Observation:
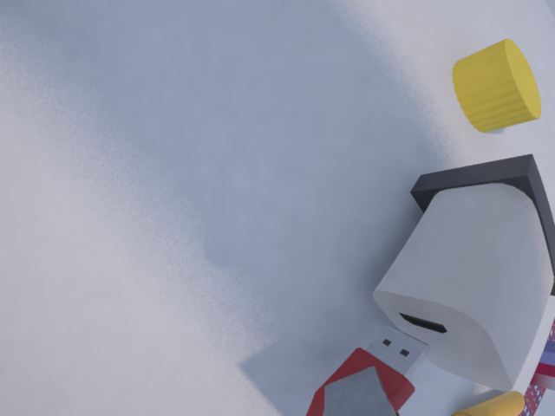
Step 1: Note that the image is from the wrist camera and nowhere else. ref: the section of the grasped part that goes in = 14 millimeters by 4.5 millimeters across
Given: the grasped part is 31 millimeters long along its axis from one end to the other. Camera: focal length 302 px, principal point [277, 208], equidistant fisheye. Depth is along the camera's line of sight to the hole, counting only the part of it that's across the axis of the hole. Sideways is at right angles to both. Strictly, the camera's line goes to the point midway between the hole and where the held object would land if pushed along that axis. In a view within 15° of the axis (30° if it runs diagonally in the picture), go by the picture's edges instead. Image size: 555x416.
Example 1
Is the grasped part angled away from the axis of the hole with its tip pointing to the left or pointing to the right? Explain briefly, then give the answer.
Tip at [409, 337]
10 mm back along its center line: [383, 370]
If it were straight, that would be at [386, 371]
The difference has a component of 3.0 px to the left
At about 4.04 px/mm, that's 3.0 / 4.04 = 0.7 mm
Its tail end leans asin(0.7 / 10) = 4° that way, so its tip points to the right
=> right
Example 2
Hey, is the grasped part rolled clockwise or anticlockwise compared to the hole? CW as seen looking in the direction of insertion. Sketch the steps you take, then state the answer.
Across its tip, its midline runs from [390, 327] to [431, 348]
Matched to the hole, that would run from [391, 329] to [430, 347]
So it's rolled about 6° clockwise
=> clockwise
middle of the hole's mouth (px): [423, 323]
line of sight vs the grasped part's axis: 77°
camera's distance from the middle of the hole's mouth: 7.7 cm
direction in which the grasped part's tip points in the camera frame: [0.69, -0.67, 0.25]
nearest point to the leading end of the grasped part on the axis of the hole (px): [414, 338]
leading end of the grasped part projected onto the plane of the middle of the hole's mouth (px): [419, 323]
